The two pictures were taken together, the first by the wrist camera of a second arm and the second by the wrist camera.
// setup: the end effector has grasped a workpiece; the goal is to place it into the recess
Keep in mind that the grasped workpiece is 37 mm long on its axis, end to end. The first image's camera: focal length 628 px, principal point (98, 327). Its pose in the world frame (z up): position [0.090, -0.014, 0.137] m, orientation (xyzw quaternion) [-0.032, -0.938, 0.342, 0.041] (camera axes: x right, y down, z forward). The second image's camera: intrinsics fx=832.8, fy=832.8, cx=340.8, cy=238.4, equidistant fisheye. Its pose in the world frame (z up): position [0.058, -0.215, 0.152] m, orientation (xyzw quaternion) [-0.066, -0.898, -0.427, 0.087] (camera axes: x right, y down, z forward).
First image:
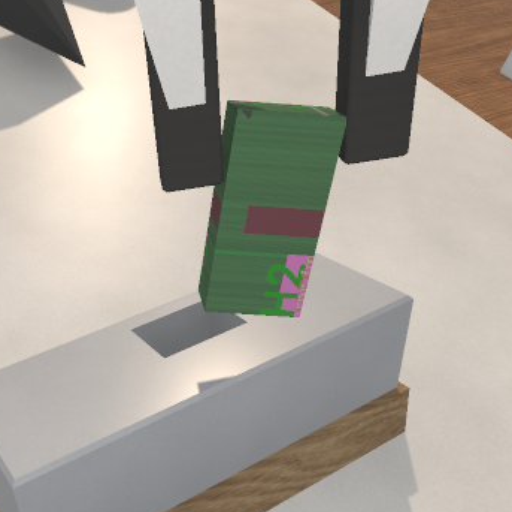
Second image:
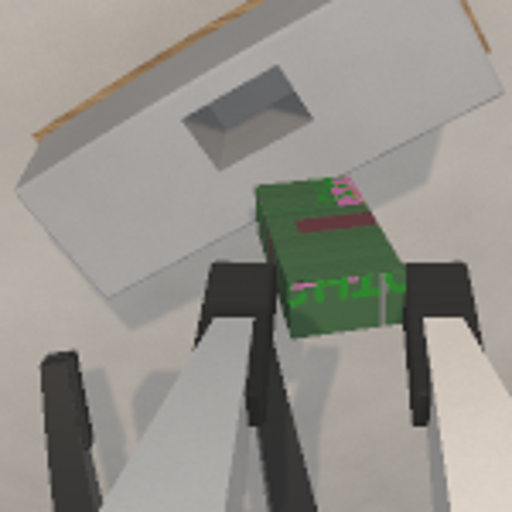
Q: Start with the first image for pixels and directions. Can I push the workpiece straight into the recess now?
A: No. Swing the workpiece's back end 9° to the left and 7° nearer to the camera, pivoting on its leading end. Turn it 29° anticlockwise, as seen from its back end. Move the workpiece 12.2 mm to the left and 10.7 mm further from the camera. Then slide it straight in.
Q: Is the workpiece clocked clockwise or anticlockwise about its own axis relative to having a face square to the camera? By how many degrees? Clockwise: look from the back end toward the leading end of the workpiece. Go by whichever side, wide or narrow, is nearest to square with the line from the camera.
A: 16° anticlockwise
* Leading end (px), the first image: (247, 303)
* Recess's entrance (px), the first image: (188, 326)
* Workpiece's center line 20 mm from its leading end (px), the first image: (266, 205)
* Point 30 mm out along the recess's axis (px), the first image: (183, 201)
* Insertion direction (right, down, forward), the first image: [0.11, 0.83, 0.54]
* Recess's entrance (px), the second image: (247, 119)
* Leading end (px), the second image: (303, 203)
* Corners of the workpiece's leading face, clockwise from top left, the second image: (254, 185), (349, 175), (349, 220), (257, 231)
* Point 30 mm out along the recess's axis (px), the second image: (239, 196)
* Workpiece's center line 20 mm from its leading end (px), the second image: (325, 252)
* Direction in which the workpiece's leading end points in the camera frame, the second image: [-0.23, -0.46, 0.86]
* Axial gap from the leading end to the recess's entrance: 12.2 mm
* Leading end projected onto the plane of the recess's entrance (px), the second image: (302, 172)
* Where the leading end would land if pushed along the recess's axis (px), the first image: (245, 353)
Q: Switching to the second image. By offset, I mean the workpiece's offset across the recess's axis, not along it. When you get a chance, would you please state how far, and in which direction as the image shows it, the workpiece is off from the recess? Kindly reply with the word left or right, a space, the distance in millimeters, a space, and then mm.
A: right 11.4 mm
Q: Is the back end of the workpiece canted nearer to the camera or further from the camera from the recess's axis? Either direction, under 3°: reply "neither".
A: Nearer
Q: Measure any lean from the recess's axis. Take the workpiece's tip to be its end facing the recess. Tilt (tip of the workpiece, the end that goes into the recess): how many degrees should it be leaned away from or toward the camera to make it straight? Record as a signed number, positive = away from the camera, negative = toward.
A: -6°
